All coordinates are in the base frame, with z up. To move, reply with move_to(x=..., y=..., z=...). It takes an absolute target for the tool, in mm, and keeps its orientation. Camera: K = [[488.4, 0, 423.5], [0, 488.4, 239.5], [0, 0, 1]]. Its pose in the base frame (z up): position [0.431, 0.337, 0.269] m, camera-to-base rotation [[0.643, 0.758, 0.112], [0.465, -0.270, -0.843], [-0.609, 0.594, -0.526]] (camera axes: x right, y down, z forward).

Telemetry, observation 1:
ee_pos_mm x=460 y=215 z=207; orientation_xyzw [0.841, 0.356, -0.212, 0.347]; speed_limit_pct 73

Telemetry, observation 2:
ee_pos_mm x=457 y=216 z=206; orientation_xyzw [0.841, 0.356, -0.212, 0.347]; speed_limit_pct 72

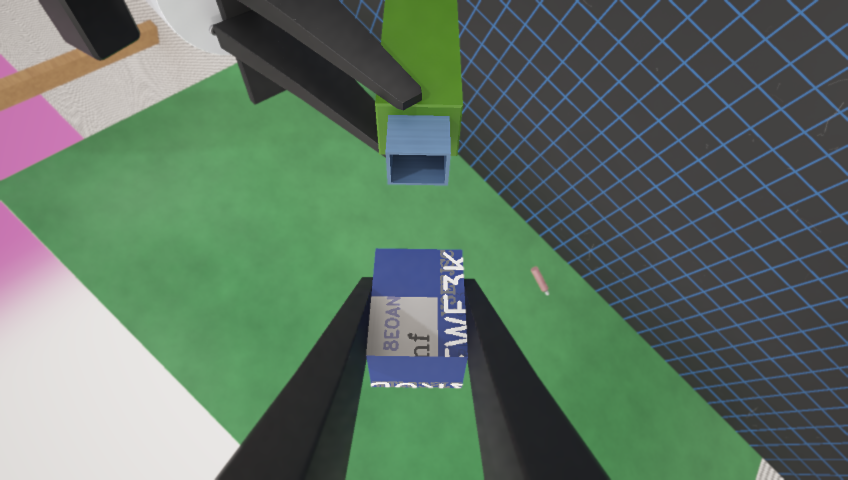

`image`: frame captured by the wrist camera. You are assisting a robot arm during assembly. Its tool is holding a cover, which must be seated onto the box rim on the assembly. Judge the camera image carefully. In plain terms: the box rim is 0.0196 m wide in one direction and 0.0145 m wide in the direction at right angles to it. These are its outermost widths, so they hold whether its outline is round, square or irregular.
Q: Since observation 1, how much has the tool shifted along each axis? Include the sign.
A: x=-3 y=1 z=-1
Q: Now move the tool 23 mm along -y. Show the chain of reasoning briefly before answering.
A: Now at x=457 y=216 z=206
Move by x=0 y=-23 z=0
x: 457 + 0 = 457
y: 216 - 23 = 193
z: 206 + 0 = 206
=> move_to(x=457, y=193, z=206)
